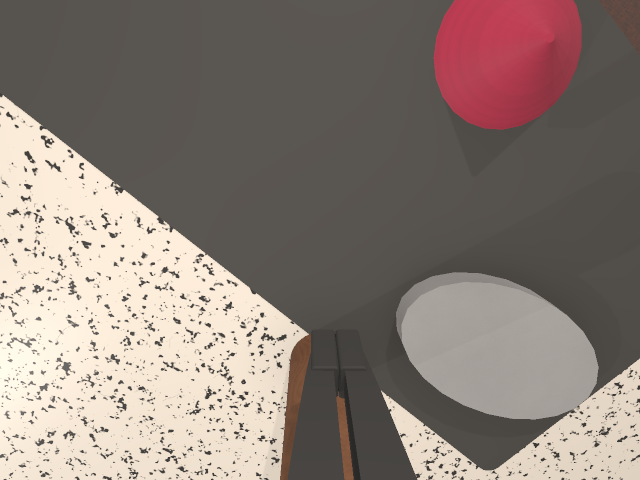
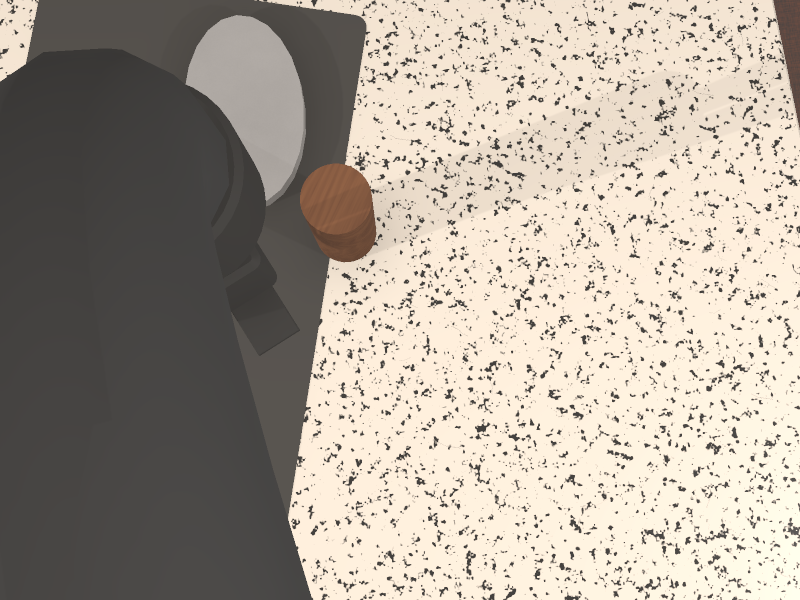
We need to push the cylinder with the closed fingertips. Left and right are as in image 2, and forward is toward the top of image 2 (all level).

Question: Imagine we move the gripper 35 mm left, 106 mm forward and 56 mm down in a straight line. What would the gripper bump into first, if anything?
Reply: Nothing
